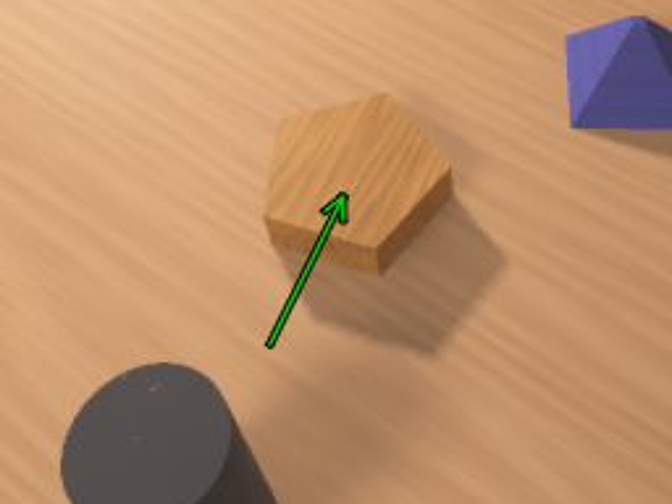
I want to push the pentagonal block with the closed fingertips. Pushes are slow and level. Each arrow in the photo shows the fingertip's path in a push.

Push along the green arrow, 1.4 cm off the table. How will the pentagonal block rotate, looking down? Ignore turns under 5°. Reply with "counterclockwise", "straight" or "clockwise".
straight
